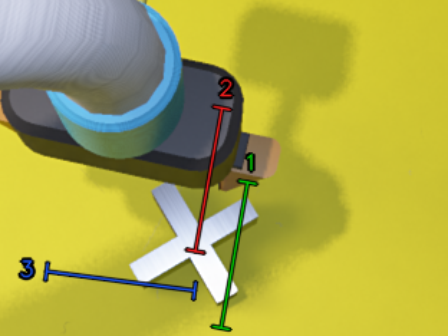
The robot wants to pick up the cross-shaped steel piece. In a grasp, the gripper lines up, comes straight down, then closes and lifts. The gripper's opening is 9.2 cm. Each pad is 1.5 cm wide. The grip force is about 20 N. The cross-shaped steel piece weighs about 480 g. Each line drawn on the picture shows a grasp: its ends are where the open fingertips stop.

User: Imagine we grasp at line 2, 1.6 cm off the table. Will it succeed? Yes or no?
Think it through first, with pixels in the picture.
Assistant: Open fingertips: (195, 251) and (222, 108)
Way in: a finger hits the cross-shaped steel piece at (184, 246).
Answer: No
